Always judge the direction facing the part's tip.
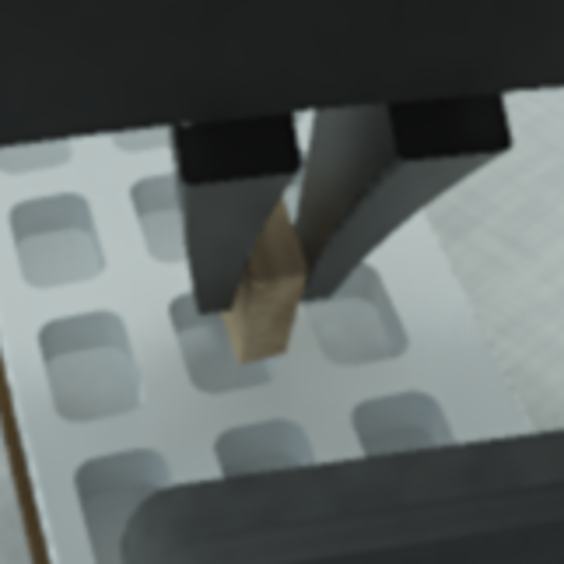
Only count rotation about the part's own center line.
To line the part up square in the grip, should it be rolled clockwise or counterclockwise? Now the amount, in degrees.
Counterclockwise, 7°
